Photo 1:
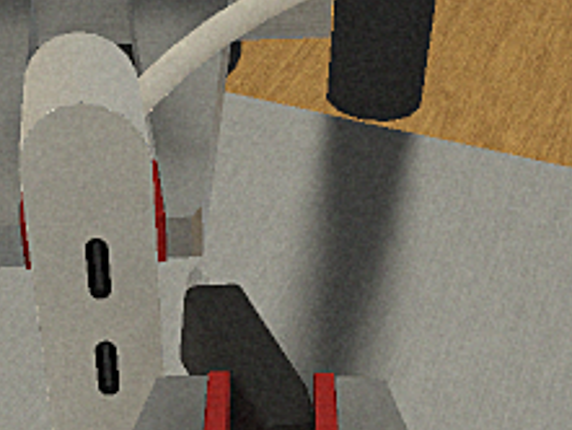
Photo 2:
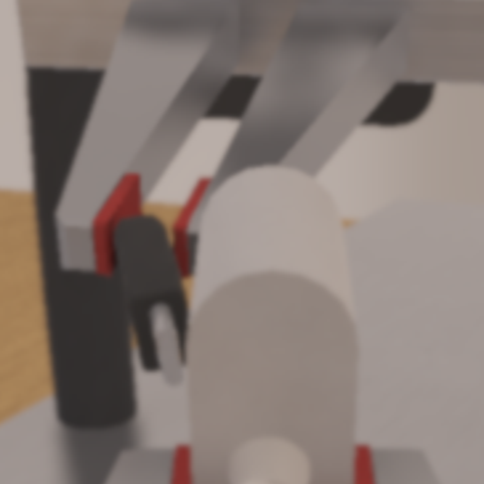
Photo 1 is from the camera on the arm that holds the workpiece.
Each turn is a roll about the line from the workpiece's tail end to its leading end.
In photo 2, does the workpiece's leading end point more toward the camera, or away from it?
toward

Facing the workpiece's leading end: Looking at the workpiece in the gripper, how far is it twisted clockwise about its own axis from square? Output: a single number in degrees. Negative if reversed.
-6.7
